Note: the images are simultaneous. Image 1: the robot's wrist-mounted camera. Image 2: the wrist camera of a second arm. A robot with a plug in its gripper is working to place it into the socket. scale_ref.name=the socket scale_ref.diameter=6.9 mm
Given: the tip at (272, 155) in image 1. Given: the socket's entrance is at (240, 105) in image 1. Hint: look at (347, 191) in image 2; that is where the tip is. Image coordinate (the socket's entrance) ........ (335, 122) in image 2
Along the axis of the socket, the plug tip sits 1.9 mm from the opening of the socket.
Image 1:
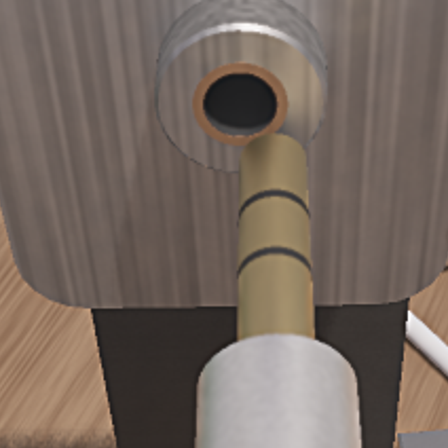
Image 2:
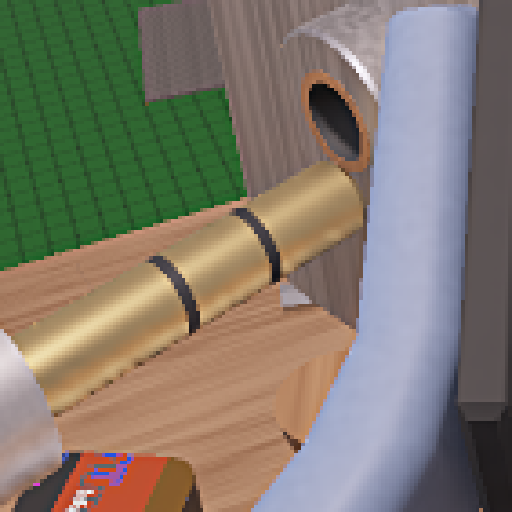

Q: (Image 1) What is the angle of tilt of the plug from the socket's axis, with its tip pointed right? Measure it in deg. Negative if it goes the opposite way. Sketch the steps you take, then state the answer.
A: Tip at (272, 155)
30 mm back along its center line: (276, 391)
If it were straight, that would be at (267, 392)
The difference has a component of 9.1 px right
At about 12.62 px/mm, that's 9.1 / 12.62 = 0.7 mm
Its tail end leans asin(0.7 / 30) = 1° that way, so its tip points left
Final answer: -1

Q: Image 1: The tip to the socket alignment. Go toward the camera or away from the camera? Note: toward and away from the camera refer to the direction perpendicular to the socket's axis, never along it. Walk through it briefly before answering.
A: Image 1: tip at (272, 155), socket at (240, 105)
Image 2: tip at (347, 191), socket at (335, 122)
Let g be the gap along the axis, d the offset away from image 1's camera, and s the offset to the right in image 1
s ≈ 3.2 mm
In image 1 it looks 4.4 mm out along the axis: 0.57 g + 0.82 d - 0.02 s = 4.4
In image 2 it looks 1.7 mm out along the axis: 0.89 g + 0.29 d - 0.35 s = 1.7
Solving: g = 1.8 mm, d = 4.2 mm
Final answer: toward

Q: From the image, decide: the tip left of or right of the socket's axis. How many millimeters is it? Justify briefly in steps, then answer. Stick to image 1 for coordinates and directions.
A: Tip at (272, 155), socket at (240, 105)
Gap along the axis ≈ 1.9 mm
Pushed straight in, it lands at (272, 143)
Its miss has a component of 34.0 px right
Scale that way ≈ 10.63 px/mm
Offset = 34.0 / 10.63 = 3.2 mm
Final answer: 3.2 mm right
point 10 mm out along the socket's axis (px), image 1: (236, 173)
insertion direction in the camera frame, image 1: [0.06, -0.80, 0.60]
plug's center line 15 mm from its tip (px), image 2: (191, 283)
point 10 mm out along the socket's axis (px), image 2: (232, 178)
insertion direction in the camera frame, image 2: [0.73, -0.38, 0.56]
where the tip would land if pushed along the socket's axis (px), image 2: (365, 180)
